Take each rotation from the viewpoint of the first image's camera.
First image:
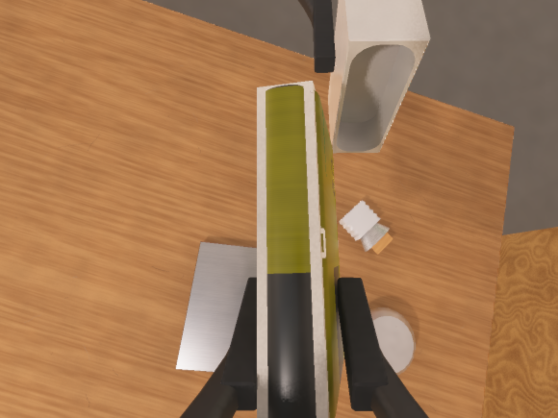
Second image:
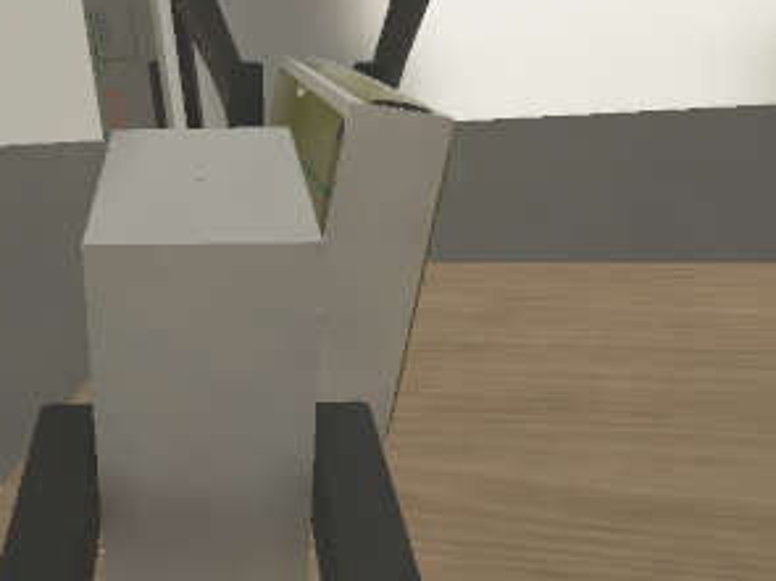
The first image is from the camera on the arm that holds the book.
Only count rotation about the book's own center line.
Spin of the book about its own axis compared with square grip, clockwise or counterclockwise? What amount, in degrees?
9.7° counterclockwise
